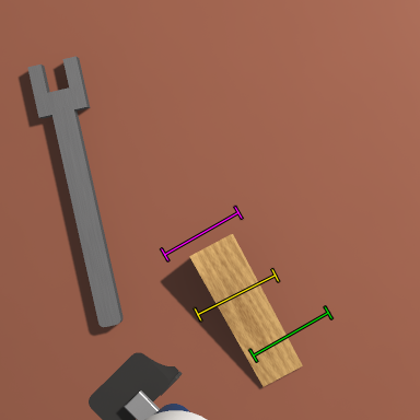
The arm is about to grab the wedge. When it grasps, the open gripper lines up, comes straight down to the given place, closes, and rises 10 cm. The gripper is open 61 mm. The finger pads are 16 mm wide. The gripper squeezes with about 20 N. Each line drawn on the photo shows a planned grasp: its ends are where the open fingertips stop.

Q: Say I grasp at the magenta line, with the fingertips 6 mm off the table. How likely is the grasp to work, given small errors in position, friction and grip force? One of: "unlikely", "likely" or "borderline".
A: unlikely
